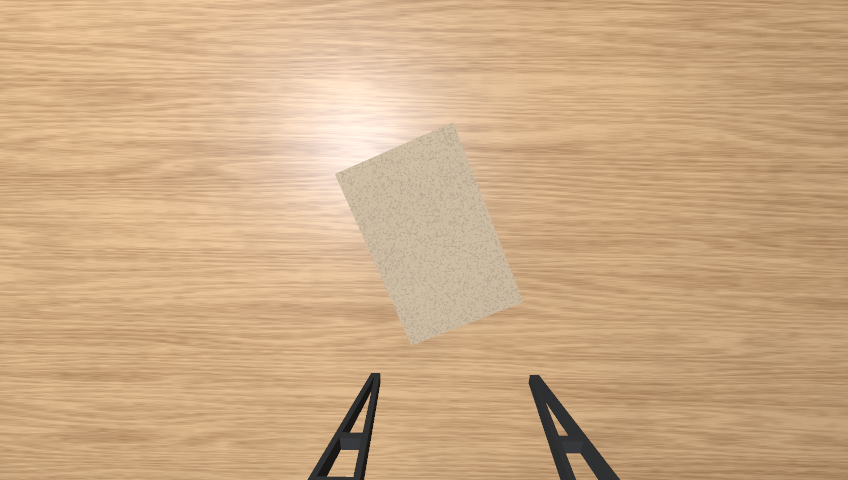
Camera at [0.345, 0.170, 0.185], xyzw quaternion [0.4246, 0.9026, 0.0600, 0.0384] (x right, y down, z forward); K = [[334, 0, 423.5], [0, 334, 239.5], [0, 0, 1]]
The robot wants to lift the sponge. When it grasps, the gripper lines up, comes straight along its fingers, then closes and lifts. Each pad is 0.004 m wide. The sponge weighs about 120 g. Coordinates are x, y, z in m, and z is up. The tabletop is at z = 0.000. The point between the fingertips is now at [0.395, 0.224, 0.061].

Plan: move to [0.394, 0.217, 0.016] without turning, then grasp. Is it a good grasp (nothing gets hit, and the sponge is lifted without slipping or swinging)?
No.

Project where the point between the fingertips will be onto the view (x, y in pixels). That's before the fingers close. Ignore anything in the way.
[439, 320]

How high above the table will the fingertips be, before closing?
0.016 m

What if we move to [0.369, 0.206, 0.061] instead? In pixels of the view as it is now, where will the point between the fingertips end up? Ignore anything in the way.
[463, 300]

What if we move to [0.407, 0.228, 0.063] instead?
[441, 408]

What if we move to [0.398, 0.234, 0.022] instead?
[458, 350]

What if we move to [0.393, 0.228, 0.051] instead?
[463, 365]
